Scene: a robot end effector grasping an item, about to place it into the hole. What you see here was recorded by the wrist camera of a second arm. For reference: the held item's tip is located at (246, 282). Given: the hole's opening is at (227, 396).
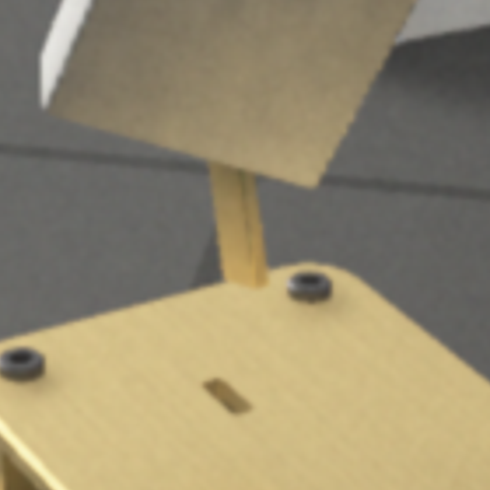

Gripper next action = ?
Swing the item's rear end 8° to the right and 14° toward the viewer, pivoting on its bottom. Shift the item 1.5 mm to the left. Then push it straight in.

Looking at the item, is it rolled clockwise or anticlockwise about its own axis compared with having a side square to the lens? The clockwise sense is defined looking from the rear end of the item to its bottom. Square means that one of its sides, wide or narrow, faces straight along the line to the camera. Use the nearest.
anticlockwise
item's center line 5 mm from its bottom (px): (238, 222)
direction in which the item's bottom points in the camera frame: [0.12, 0.92, 0.38]
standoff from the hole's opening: 10.4 mm
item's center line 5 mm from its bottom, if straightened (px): (247, 227)
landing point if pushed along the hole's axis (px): (245, 394)
